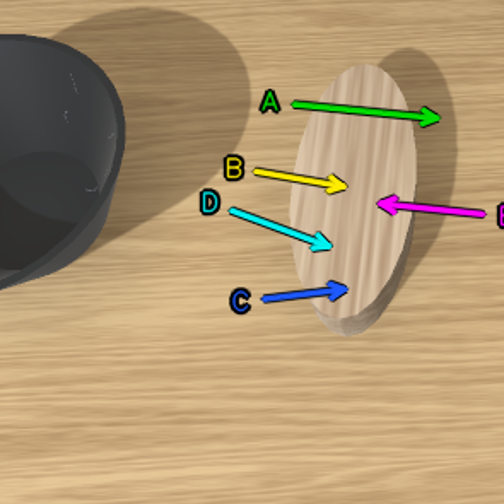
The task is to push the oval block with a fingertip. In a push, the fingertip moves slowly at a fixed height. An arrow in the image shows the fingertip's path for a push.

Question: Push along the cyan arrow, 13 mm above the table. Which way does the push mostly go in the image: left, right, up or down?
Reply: right

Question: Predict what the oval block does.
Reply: It slides, and turns counterclockwise by about 25° (seen from above).
